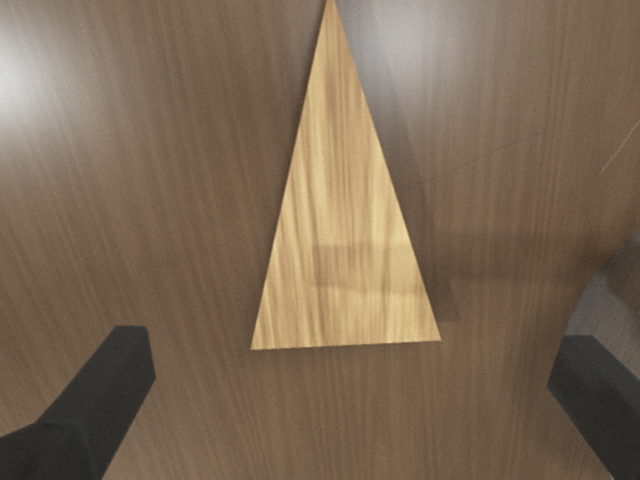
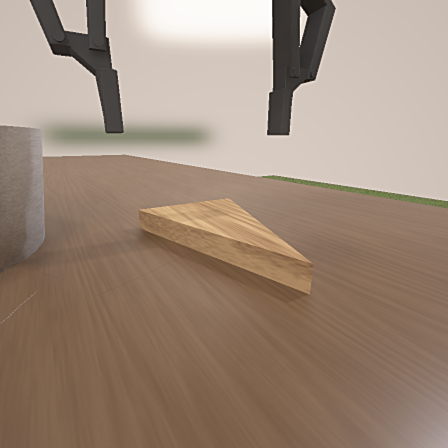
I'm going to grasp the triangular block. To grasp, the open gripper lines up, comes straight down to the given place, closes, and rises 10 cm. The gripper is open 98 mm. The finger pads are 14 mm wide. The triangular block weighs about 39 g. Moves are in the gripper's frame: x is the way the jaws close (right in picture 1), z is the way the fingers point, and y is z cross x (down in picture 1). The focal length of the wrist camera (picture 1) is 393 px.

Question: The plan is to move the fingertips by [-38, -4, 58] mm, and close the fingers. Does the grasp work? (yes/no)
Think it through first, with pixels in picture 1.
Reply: Open fingertips: [110, 241] and [372, 247]
Their height above the table: 7 mm
Way in: a finger hits the triangular block at [396, 235].
Answer: no
